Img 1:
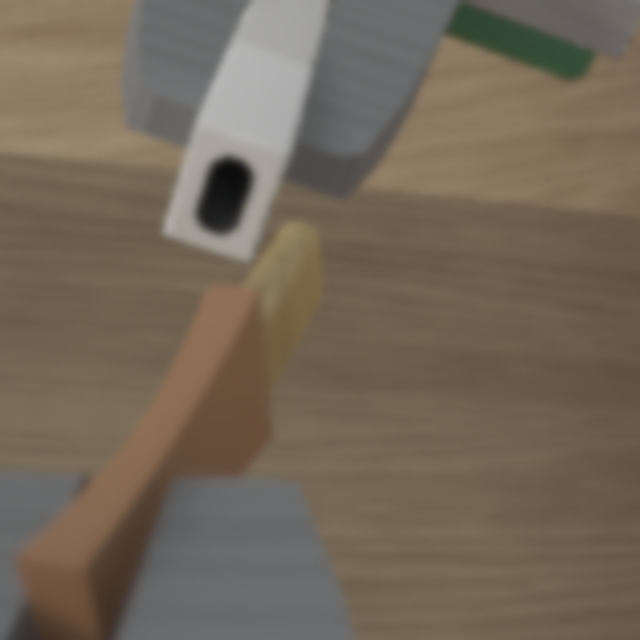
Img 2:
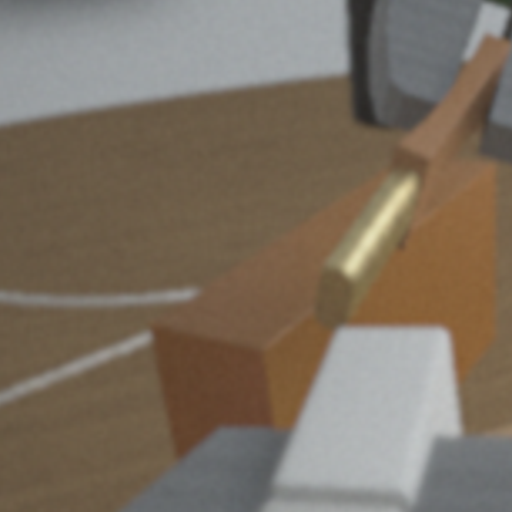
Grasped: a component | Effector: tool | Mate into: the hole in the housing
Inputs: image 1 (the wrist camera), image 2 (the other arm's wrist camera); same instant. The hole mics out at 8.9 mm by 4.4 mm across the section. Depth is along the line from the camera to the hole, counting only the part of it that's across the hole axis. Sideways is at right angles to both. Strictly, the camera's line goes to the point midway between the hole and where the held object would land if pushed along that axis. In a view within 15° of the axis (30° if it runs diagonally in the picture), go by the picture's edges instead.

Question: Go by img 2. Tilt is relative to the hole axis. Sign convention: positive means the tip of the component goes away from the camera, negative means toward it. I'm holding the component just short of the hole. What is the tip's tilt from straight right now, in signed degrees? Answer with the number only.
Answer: 10

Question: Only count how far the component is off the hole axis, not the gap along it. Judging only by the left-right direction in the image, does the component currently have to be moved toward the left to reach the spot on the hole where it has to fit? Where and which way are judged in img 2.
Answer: No

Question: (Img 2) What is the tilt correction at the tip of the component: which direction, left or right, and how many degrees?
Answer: Right, 7°

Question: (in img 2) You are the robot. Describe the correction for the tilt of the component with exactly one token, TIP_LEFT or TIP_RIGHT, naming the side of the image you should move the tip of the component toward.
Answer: TIP_RIGHT
